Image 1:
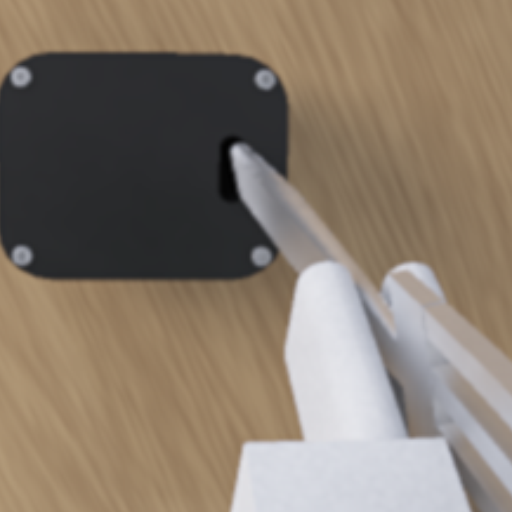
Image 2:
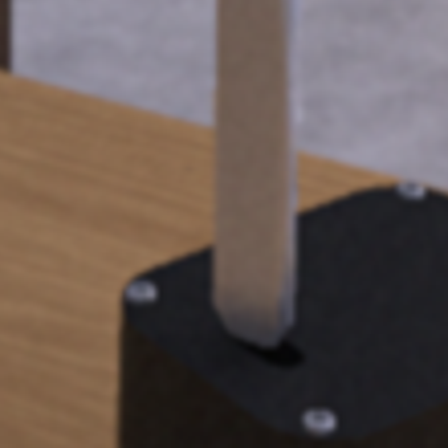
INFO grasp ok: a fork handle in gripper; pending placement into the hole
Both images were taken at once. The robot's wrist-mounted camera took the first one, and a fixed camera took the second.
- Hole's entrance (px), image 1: (232, 169)
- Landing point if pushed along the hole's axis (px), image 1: (241, 169)

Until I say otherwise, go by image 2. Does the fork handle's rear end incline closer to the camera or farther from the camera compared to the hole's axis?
Farther

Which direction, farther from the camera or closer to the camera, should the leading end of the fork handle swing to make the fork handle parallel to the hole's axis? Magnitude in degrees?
Farther, 5°
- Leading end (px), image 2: (252, 336)
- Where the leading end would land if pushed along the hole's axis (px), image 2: (251, 346)

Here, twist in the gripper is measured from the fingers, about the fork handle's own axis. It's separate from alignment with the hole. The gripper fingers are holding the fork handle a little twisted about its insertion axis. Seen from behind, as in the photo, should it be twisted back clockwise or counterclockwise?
Clockwise

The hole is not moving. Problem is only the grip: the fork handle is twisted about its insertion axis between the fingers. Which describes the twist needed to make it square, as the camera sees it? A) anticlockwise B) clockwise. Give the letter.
B
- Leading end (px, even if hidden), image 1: (242, 170)
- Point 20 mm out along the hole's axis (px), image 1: (248, 175)
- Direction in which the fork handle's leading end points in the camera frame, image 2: [0.00, 0.93, 0.38]

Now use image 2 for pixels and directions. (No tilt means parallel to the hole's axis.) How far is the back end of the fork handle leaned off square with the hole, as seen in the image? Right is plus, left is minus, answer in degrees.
-2°

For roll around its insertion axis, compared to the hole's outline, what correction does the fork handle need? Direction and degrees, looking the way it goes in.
Clockwise 14°
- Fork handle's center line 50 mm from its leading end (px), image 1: (284, 216)
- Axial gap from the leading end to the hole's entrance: 1.5 mm
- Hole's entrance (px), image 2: (263, 342)

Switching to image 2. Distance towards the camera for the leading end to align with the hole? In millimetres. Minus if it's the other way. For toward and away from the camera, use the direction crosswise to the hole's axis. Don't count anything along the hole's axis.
-1.3

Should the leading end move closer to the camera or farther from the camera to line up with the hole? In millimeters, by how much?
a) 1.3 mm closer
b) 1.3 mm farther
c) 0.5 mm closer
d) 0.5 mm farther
b
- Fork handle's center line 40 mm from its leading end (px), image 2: (256, 67)
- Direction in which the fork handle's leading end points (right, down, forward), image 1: [0.03, -0.31, 0.95]

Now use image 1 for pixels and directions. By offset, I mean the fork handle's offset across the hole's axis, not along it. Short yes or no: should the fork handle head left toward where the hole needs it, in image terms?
Yes

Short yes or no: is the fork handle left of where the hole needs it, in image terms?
No
